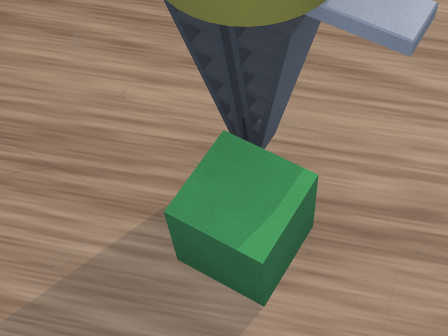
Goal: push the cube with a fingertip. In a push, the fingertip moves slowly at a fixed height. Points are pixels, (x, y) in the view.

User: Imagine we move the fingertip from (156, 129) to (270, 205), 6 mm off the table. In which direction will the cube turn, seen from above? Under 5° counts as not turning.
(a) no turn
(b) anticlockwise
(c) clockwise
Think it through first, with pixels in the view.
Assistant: In the view, it goes mostly right.
The center of mass is at (244, 219). Projected to the push's height, it's at (245, 235).
The push's line passes above the center of mass.
Pushing right, above the center of mass, turns it clockwise.
Answer: c
